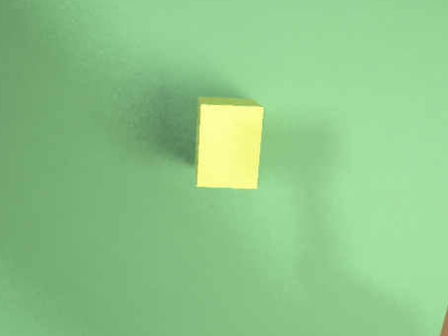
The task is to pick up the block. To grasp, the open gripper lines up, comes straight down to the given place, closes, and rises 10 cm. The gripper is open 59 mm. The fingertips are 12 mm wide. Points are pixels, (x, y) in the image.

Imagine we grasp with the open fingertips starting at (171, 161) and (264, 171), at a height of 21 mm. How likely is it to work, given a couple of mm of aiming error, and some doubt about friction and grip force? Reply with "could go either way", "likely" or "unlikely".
likely
